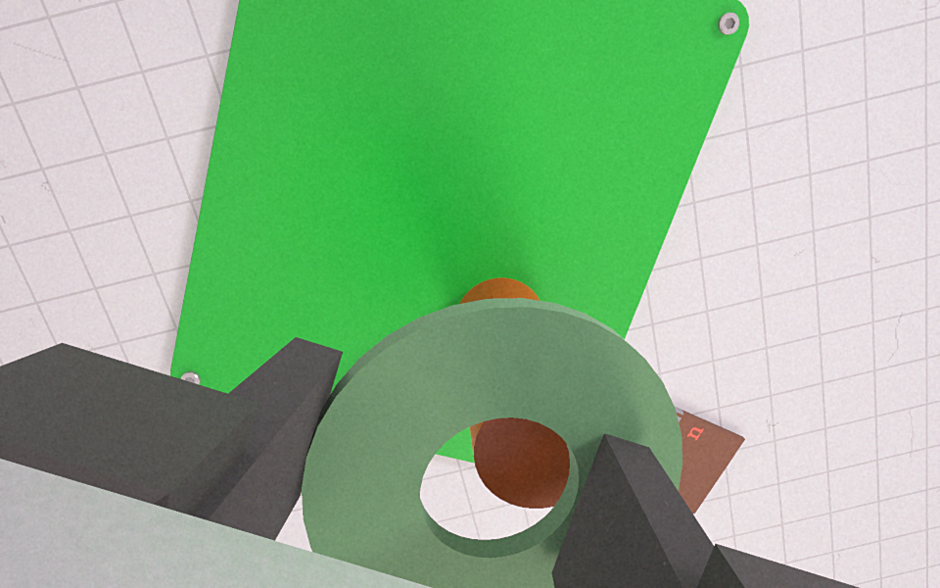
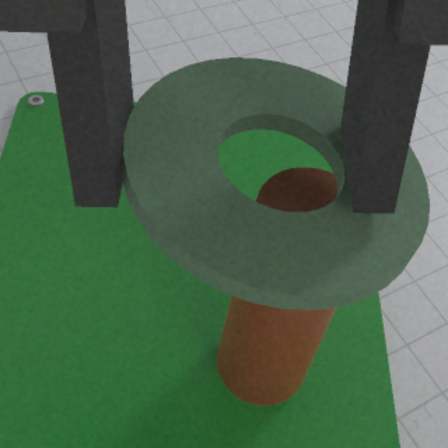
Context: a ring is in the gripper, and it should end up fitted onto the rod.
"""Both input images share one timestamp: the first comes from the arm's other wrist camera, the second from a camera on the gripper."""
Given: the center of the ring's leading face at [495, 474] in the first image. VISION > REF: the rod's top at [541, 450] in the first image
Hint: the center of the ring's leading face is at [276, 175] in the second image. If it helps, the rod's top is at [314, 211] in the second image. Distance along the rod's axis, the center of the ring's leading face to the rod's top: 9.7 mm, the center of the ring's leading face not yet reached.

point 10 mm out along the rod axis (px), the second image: [325, 178]
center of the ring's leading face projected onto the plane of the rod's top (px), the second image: [267, 208]
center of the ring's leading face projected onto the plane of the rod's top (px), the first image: [488, 439]
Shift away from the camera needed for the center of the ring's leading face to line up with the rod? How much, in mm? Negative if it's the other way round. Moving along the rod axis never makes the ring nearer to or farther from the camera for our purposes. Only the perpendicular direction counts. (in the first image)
4.4
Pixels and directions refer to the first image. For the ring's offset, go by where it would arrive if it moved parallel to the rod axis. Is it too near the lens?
Yes
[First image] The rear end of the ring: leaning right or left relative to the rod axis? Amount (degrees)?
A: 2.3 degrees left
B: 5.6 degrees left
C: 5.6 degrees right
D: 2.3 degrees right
C
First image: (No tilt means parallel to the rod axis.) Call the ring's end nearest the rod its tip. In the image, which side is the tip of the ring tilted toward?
Left
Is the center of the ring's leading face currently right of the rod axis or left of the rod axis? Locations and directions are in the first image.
left
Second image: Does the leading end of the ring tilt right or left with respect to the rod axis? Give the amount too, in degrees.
left, 4.7 degrees
